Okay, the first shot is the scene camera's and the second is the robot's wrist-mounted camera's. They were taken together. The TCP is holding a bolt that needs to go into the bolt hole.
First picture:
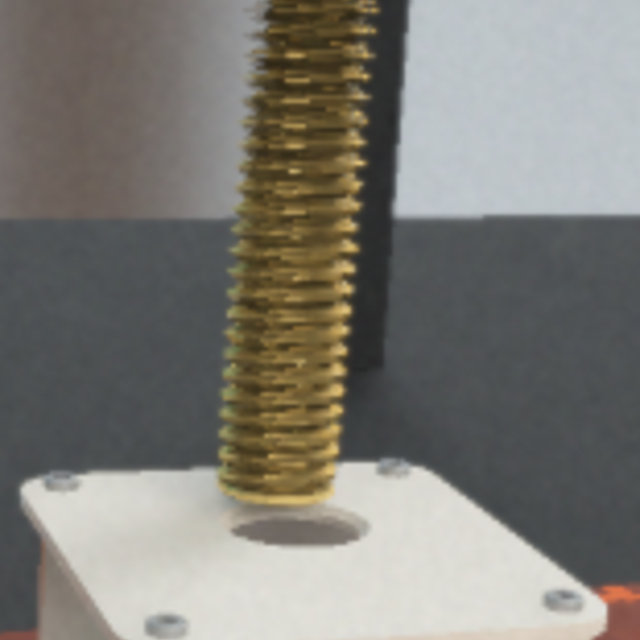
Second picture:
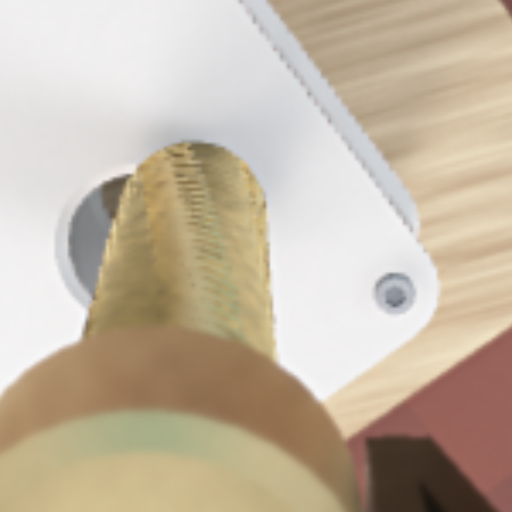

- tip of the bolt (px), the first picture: (275, 490)
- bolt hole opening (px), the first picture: (294, 523)
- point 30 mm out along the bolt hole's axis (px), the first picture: (308, 286)
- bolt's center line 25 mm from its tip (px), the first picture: (289, 297)
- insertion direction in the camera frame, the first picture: [-0.05, 0.93, 0.36]
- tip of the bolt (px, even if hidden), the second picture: (194, 210)
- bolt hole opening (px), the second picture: (141, 249)
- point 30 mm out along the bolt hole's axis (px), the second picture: (110, 333)
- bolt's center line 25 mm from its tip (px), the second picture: (187, 276)
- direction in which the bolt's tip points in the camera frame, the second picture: [-0.04, -0.34, 0.94]
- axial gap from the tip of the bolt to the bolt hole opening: 2.0 mm
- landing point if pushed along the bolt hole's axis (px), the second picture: (195, 206)
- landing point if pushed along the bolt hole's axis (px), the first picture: (274, 505)
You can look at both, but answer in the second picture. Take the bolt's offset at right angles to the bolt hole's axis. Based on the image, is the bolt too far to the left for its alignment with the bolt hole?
No
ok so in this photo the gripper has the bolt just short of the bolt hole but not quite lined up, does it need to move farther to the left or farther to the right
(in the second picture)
farther to the left
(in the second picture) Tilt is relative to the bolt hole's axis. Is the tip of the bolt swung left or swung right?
It's swung left.
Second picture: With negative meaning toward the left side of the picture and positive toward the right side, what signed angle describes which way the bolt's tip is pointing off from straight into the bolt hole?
-2°
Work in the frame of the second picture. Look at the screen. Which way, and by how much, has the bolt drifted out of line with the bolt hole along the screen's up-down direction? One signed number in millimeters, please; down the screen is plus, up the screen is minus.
-4.8 mm
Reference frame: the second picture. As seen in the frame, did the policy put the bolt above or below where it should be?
Above
